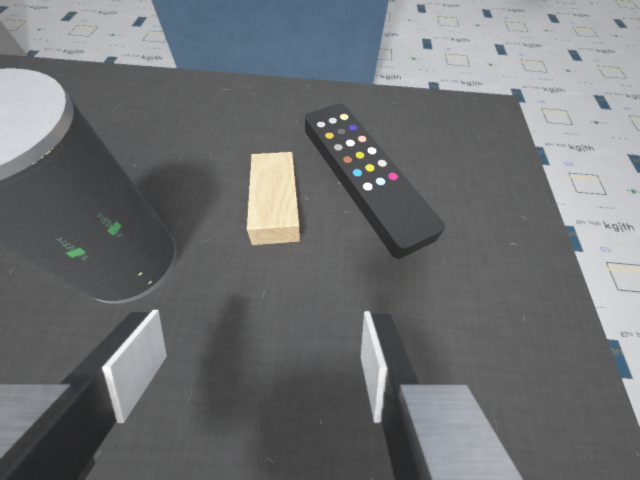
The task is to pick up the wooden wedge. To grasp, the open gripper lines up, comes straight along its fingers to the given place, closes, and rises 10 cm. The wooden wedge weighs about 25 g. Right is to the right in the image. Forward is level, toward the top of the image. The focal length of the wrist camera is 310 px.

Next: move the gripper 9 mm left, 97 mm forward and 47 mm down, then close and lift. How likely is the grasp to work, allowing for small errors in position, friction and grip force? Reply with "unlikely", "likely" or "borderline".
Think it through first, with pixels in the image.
Open fingertips: (212, 209) and (330, 211)
Their height above the table: 25 mm
Way in: clear.
The fingers overlap it by 9 mm from their tips.
Width at the pads: 36 mm
Once gripped, the pads press on it head-on.
Weight: about 25 g
Center of mass: (273, 201)
The pads can hold that.
Answer: likely
